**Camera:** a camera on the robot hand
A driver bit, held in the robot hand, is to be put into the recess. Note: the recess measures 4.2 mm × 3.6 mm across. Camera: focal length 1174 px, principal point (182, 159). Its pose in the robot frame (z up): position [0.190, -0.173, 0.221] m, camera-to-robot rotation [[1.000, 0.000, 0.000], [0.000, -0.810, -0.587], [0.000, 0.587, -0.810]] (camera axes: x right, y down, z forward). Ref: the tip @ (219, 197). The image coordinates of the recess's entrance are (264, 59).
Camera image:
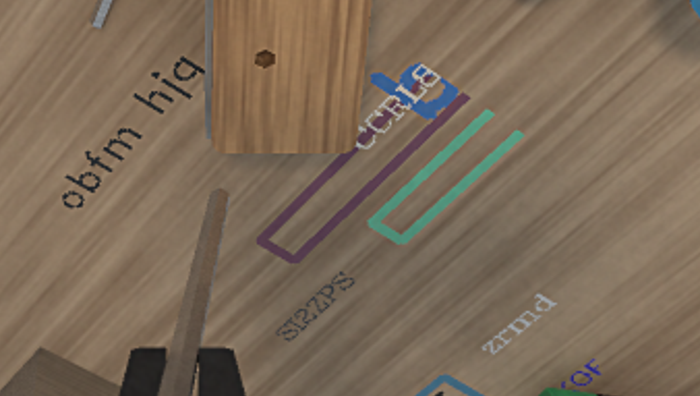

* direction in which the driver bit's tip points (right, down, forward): [0.09, -0.23, 0.97]
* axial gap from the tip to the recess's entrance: 43 mm
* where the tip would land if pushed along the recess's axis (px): (213, 60)
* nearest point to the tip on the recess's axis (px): (279, 196)

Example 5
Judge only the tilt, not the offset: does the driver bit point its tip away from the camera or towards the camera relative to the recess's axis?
away

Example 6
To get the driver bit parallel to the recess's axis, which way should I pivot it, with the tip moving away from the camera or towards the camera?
towards

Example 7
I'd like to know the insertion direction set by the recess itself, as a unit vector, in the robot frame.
[0.00, 0.00, -1.00]

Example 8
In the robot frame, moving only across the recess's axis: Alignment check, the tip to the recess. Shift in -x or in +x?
+x

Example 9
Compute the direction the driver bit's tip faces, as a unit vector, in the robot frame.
[0.09, -0.39, -0.92]

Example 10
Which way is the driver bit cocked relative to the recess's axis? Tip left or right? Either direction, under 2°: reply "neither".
right

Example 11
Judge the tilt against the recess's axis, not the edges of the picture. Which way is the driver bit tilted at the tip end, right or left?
Right

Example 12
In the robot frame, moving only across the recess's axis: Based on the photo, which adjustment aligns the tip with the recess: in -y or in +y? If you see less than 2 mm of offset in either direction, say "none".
none

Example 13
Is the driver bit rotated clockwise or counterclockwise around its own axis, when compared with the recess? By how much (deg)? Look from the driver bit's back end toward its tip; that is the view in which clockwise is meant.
Hard to tell from this view: somewhere between 23° clockwise and 8° counterclockwise. I'd look again from closer, or from another side.
